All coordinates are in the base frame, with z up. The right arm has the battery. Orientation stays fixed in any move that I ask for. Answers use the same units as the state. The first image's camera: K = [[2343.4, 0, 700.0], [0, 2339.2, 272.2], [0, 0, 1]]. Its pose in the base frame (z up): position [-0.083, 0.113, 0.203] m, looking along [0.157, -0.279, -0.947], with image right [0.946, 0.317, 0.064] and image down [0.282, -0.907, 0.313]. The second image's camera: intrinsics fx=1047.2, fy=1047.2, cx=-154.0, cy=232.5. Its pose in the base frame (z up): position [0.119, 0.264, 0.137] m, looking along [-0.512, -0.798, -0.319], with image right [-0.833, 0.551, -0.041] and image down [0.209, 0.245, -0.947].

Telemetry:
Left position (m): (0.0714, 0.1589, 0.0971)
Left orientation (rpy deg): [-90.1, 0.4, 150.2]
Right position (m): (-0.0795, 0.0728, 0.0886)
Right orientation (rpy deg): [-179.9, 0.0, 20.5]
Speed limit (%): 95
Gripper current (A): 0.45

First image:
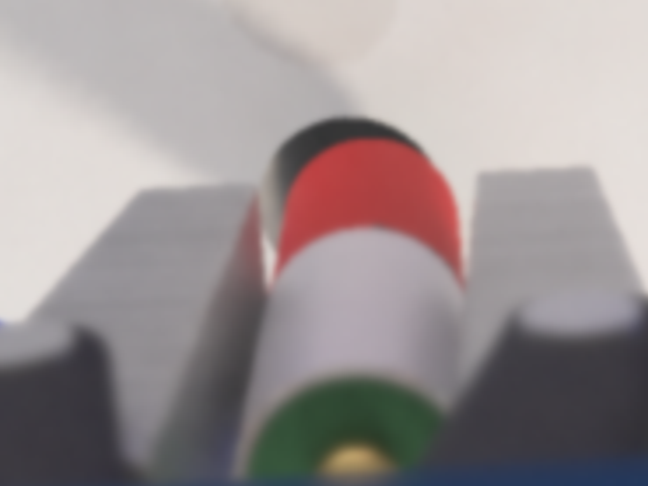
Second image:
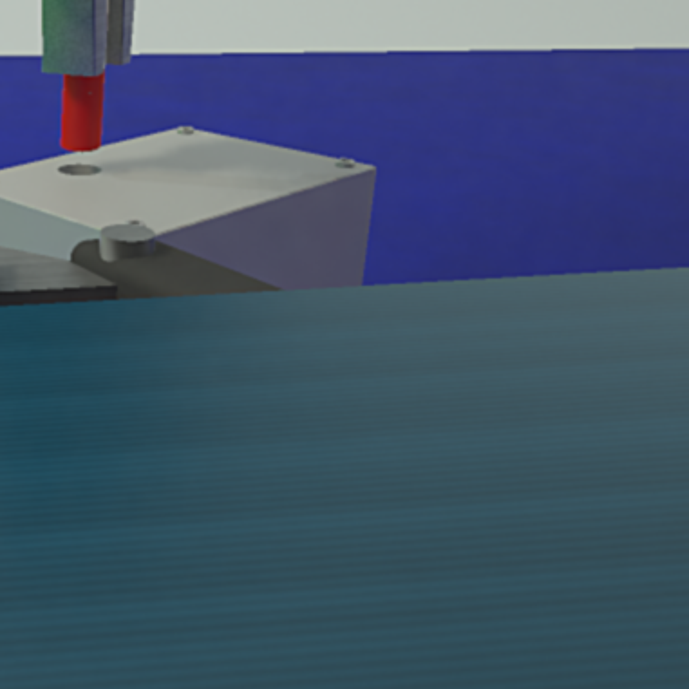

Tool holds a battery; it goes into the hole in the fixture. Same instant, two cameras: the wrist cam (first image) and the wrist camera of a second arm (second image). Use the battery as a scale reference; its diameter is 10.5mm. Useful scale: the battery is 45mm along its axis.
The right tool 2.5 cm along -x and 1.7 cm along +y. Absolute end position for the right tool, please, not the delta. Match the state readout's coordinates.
(-0.1045, 0.0898, 0.0886)
